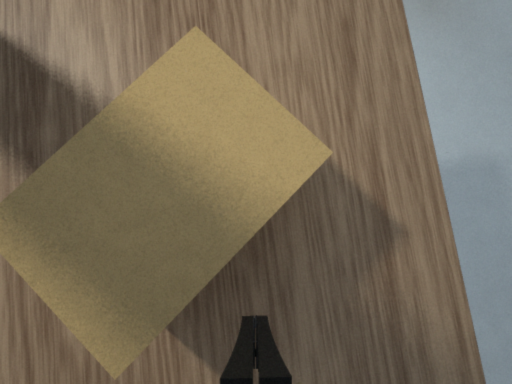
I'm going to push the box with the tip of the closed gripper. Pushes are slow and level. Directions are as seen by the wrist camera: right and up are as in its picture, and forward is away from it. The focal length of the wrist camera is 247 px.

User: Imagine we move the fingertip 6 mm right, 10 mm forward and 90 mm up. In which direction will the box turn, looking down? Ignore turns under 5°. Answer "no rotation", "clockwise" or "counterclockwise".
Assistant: counterclockwise

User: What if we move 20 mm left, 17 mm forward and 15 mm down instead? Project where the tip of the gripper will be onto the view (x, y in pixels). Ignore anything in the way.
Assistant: (225, 336)

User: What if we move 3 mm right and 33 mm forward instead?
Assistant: (259, 302)

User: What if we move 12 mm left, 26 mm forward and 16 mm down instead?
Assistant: (237, 329)
